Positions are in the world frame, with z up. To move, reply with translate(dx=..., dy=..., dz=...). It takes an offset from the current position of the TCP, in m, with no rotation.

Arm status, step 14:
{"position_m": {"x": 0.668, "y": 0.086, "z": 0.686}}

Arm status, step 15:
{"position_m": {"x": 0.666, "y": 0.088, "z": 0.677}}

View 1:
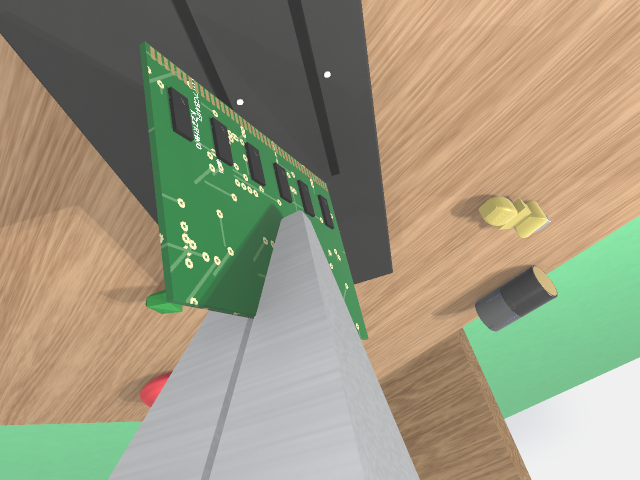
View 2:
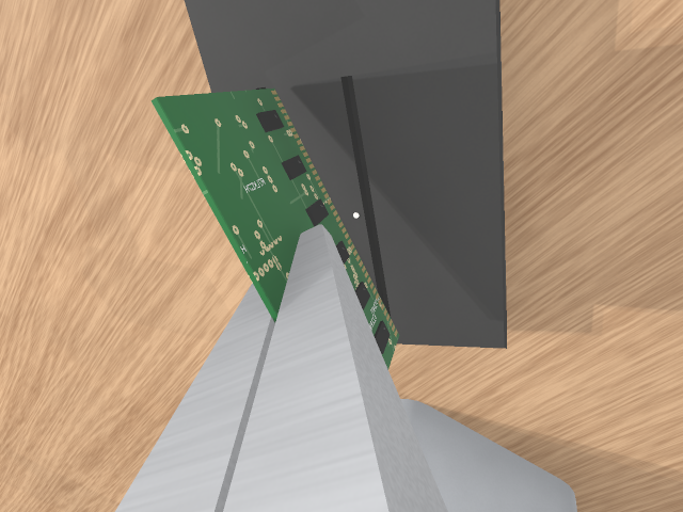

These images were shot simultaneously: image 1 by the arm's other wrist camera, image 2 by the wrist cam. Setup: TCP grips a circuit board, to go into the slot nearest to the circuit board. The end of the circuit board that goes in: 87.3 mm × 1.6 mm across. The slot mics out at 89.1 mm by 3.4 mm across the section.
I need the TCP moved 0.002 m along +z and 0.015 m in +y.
translate(dx=0.000, dy=0.015, dz=0.002)

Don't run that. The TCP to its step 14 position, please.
translate(dx=0.002, dy=-0.002, dz=0.009)

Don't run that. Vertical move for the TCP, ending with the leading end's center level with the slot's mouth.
translate(dx=0.000, dy=0.000, dz=-0.011)
